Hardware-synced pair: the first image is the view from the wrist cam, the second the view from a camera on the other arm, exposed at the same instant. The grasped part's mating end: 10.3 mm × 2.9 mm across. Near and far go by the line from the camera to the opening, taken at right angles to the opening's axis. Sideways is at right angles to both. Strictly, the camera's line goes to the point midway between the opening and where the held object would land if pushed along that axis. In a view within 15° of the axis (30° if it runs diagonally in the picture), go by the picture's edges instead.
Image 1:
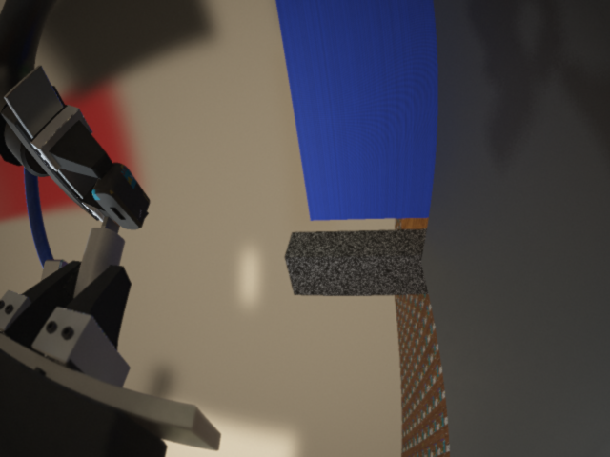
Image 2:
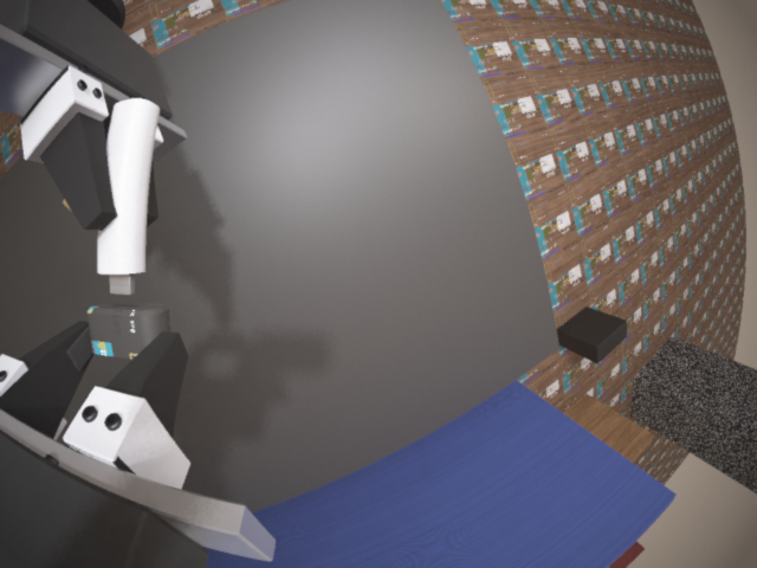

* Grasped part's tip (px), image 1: (112, 221)
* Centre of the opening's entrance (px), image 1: (117, 213)
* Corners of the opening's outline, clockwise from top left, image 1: (109, 207), (114, 207), (125, 219), (120, 219)
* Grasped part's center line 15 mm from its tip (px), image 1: (103, 252)
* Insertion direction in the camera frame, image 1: [0.00, -0.87, 0.49]
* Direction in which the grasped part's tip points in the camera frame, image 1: [-0.02, -0.89, 0.46]
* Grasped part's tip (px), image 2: (122, 293)
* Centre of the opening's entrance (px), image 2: (126, 305)
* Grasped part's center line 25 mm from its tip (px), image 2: (122, 218)
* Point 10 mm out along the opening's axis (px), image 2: (124, 276)
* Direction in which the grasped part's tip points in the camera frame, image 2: [-0.04, 0.99, 0.10]
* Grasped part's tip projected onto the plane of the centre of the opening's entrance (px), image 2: (123, 306)
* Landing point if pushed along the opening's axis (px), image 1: (115, 213)
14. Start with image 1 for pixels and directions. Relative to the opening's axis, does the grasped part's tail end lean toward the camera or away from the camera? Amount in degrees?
0.5° away
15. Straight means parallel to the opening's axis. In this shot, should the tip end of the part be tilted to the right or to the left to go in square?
It should be tilted to the right.
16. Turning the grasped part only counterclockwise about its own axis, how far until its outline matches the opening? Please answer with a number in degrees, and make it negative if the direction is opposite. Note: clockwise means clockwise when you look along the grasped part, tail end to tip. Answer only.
0.0
